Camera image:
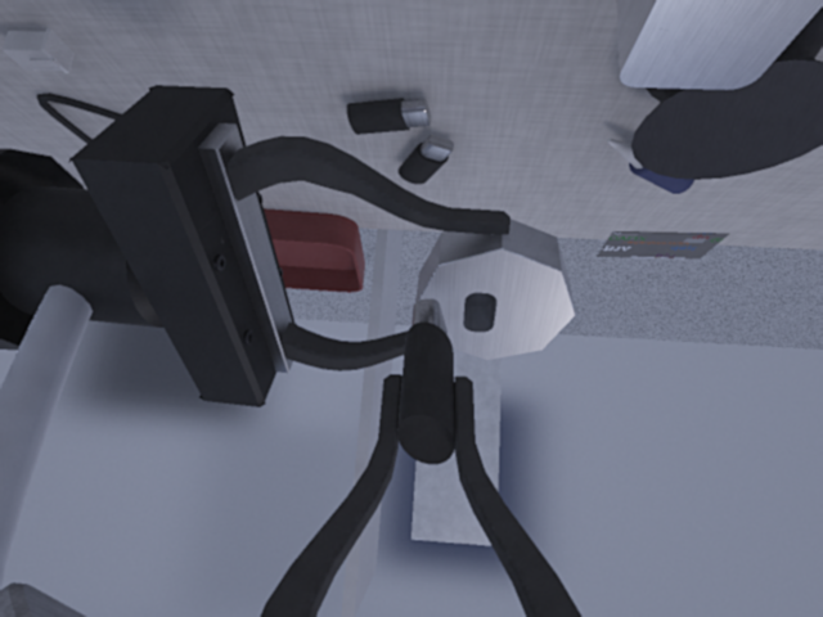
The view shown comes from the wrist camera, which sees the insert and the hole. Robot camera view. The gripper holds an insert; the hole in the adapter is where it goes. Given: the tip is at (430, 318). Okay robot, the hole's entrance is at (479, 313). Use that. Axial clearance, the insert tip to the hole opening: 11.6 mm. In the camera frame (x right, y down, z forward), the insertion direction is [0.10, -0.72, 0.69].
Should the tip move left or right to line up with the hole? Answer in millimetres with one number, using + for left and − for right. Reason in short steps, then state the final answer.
Tip at (430, 318), hole at (479, 313)
Gap along the axis ≈ 11.6 mm
Pushed straight in, it lands at (433, 290)
Its miss has a component of 47.4 px left
Scale that way ≈ 3.23 px/mm
Offset = 47.4 / 3.23 = 14.7 mm
Answer: -14.7
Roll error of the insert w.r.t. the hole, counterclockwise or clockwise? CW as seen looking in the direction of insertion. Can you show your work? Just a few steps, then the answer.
Across its tip, its midline runs from (418, 319) to (443, 316)
Matched to the hole, that would run from (417, 317) to (443, 318)
So it's rolled about 13° counterclockwise
Answer: Counterclockwise
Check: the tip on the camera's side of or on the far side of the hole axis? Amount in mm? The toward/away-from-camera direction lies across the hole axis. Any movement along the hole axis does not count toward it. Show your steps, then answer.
Tip at (430, 318), hole at (479, 313)
Gap along the axis ≈ 11.6 mm
Pushed straight in, it lands at (433, 290)
Its miss has a component of 20.4 px towards the camera
Scale that way ≈ 2.27 px/mm
Offset = 20.4 / 2.27 = 9.0 mm
Answer: 9.0 mm to the camera's side
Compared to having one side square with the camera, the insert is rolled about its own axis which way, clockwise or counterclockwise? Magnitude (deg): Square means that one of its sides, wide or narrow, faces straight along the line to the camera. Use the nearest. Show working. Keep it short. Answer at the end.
Across its tip, its midline runs from (418, 319) to (443, 316)
Square to the camera, that would run from (417, 317) to (443, 318)
So it's rolled about 14° counterclockwise
Answer: 14 degrees counterclockwise
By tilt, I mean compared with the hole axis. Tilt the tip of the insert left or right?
Right
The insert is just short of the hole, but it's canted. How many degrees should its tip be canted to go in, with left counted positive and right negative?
-3°
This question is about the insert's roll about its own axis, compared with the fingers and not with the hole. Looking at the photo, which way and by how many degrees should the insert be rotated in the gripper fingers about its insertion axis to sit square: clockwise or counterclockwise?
clockwise, 13°
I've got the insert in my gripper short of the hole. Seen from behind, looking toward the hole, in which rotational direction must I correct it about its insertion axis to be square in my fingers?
Clockwise
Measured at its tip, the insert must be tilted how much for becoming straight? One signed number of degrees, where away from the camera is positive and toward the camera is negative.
-3°
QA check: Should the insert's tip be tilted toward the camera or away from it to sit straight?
The tip should be tilted 3° toward the camera.
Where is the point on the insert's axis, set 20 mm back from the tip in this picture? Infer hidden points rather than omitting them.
(428, 371)
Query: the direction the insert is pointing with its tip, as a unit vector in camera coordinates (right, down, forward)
[0.05, -0.68, 0.73]
